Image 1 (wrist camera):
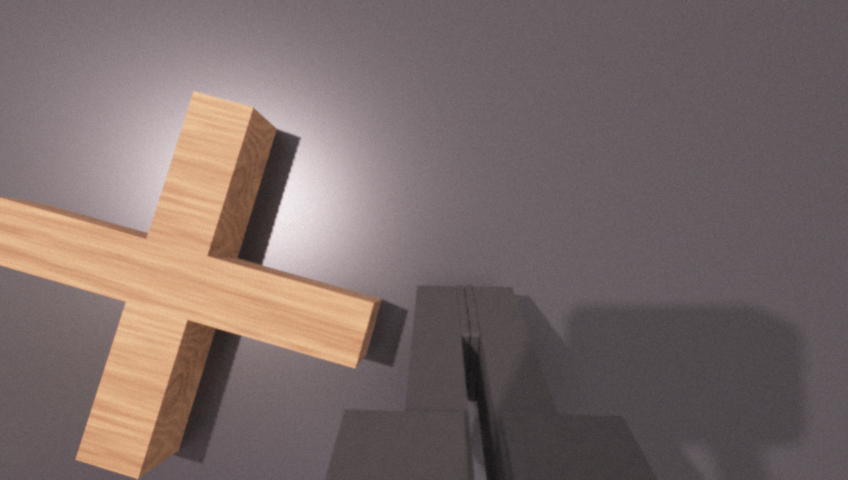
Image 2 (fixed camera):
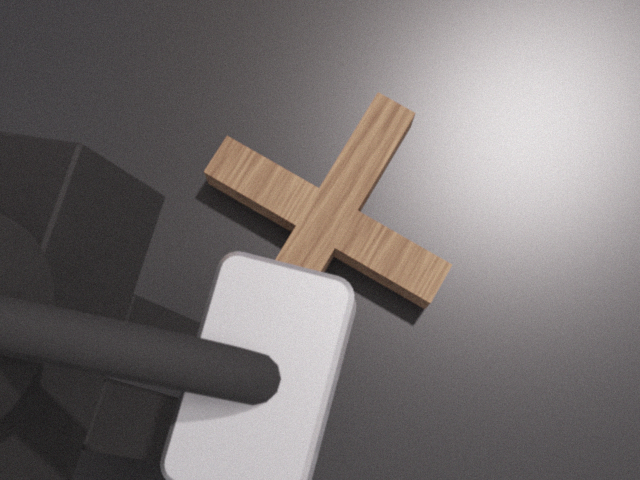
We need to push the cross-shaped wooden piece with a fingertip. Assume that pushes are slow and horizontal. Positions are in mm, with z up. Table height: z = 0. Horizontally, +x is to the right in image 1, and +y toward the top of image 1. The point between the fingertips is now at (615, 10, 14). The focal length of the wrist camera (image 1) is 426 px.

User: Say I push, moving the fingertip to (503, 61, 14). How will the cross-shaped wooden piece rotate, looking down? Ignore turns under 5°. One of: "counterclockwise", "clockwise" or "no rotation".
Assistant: counterclockwise

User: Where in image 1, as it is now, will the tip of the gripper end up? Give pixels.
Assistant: (119, 156)

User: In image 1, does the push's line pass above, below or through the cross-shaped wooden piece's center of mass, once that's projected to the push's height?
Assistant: Above it
